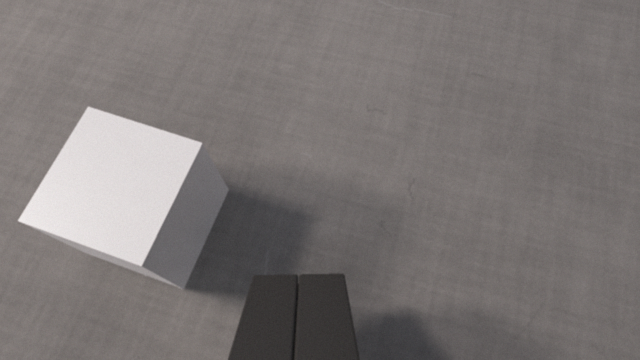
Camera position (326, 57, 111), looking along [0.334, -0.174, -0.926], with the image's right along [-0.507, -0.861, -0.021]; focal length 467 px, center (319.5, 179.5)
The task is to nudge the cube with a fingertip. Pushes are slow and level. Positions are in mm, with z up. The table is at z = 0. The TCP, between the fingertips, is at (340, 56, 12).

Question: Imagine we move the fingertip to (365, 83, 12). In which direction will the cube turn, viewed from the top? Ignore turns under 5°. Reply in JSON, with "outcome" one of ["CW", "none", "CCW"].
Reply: {"outcome": "CW"}

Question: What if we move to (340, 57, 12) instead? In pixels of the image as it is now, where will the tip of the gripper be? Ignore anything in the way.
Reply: (297, 307)

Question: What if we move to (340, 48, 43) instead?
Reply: (338, 248)

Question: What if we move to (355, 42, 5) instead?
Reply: (323, 223)

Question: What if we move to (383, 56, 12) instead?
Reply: (211, 146)
